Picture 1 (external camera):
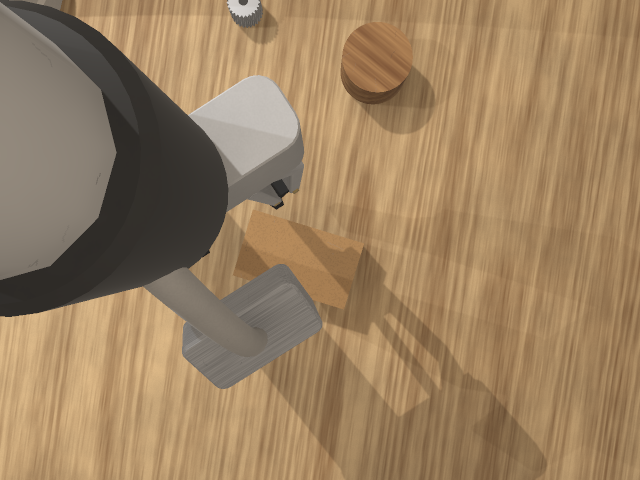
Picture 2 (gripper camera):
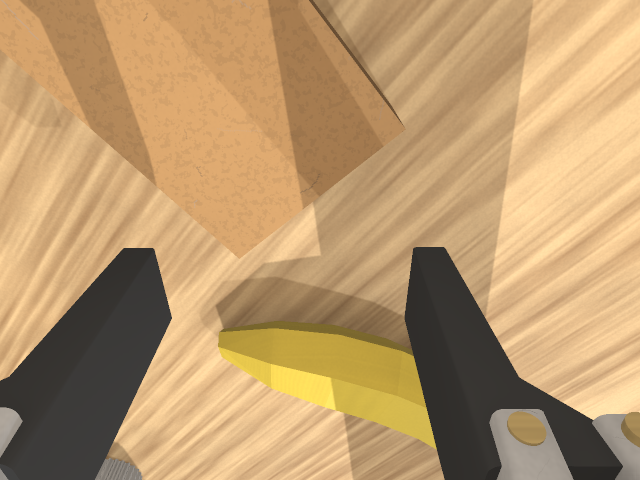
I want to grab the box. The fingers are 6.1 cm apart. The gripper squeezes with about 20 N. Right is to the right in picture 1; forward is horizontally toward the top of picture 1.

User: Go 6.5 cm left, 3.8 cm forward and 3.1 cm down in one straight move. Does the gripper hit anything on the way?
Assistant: Yes
